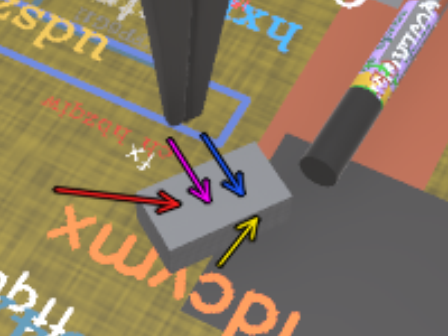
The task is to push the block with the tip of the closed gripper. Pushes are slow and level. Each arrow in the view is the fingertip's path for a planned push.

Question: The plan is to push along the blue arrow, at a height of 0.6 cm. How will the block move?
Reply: It slides, and turns clockwise by about 25° (seen from above).
